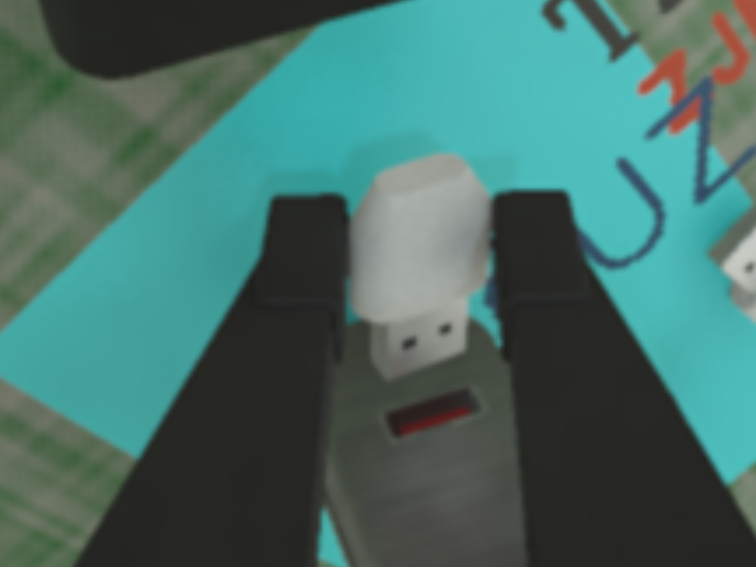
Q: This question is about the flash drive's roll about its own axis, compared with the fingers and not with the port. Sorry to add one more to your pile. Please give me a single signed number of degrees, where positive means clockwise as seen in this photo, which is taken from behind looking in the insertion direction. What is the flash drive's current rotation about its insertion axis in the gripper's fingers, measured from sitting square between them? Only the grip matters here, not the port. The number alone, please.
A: -29
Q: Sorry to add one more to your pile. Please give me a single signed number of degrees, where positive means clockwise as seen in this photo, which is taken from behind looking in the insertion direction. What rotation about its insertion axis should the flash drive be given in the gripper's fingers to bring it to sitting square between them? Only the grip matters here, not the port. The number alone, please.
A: 29
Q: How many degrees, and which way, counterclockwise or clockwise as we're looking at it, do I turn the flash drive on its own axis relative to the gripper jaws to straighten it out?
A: 29 degrees clockwise
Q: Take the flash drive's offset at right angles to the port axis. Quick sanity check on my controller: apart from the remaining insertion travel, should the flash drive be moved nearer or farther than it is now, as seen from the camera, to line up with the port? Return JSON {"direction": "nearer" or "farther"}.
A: {"direction": "nearer"}
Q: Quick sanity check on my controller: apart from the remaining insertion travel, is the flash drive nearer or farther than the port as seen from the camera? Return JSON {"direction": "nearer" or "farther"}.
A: {"direction": "farther"}
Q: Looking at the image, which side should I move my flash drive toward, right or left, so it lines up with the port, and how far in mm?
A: Right, 1.1 mm
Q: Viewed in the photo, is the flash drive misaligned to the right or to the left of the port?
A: Left
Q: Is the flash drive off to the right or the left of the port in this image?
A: The left
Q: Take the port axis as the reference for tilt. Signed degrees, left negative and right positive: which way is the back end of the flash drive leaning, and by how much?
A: +5°
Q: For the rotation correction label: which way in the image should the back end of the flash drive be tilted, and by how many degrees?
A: Left, 5°
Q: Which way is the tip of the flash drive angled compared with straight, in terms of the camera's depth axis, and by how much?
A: Away from the camera, 2°
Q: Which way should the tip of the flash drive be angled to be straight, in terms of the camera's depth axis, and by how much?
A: Toward the camera, 2°
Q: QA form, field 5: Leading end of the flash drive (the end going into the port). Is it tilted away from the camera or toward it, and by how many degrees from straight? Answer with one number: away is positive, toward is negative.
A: 2°
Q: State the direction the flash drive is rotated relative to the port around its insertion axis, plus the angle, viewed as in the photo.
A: counterclockwise, 10°
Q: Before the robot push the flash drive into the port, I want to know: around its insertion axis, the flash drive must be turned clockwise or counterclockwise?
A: Clockwise
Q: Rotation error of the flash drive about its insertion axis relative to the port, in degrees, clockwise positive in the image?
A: -10
